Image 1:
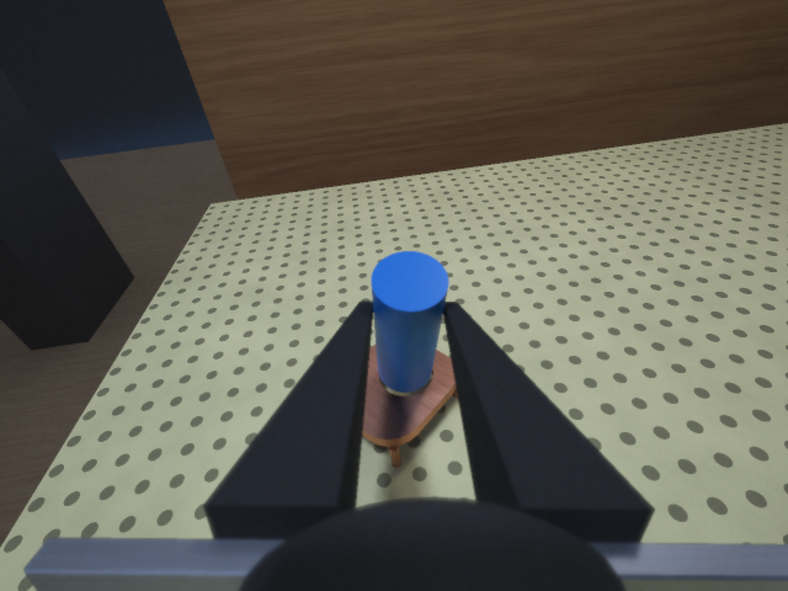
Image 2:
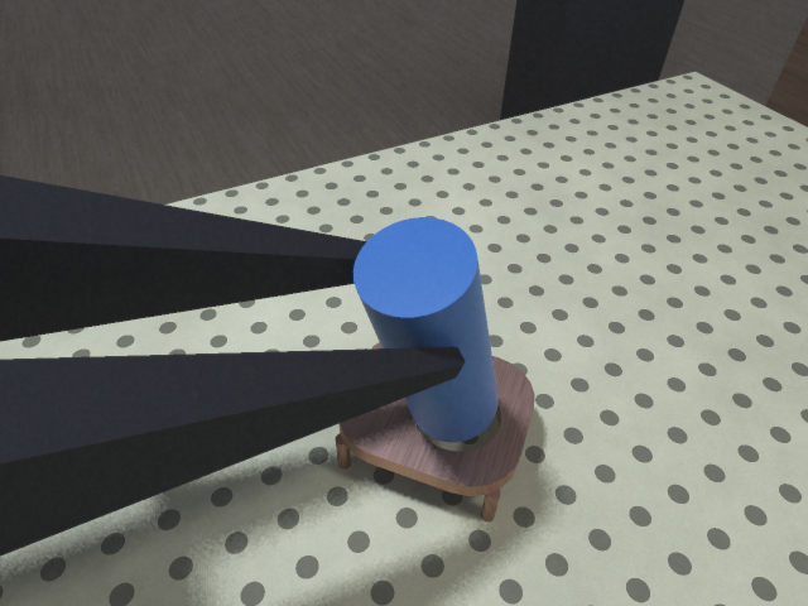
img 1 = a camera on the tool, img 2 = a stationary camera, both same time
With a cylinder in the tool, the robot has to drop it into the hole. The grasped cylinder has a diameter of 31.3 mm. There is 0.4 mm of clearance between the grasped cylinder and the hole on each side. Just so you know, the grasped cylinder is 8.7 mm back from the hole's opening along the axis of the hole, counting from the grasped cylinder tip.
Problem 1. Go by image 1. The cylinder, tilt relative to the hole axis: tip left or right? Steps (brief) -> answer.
Tip at (404, 366)
50 mm back along its center line: (407, 318)
If it were straight, that would be at (397, 298)
The difference has a component of 8.1 px right
At about 2.1 px/mm, that's 8.1 / 2.1 = 3.9 mm
Its back end leans asin(3.9 / 50) = 4° that way, so its tip points left
So: Left
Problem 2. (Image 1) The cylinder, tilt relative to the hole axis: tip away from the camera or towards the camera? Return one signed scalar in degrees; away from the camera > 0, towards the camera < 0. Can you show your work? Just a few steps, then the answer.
If it were straight, the cylinder would be seen about 41° from end-on
It's seen about 26° from end-on
Its back end leans 41 - 26 = 15° towards the camera, so its tip points away from the camera
So: 15
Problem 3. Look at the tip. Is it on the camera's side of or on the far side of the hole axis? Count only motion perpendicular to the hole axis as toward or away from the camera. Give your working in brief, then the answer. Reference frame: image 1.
Image 1: tip at (404, 366), hole at (405, 373)
Image 2: tip at (453, 400), hole at (457, 412)
Let g be the gap along the axis, d the offset away from image 1's camera, and s the offset to the right in image 1
s ≈ -0.2 mm
In image 1 it looks 4.0 mm out along the axis: 0.64 g + 0.77 d = 4.0
In image 2 it looks -1.8 mm across the axis (right is positive): 0.83 d + 0.56 s = -1.8
Solving: g = 8.7 mm, d = -2.0 mm
So: Camera's side
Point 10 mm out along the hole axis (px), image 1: (404, 362)
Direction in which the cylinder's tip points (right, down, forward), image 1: [0.00, 0.60, 0.80]
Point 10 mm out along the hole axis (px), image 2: (459, 396)
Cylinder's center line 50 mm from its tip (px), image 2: (432, 325)
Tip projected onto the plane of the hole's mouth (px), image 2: (451, 414)
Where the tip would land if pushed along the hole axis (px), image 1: (406, 376)
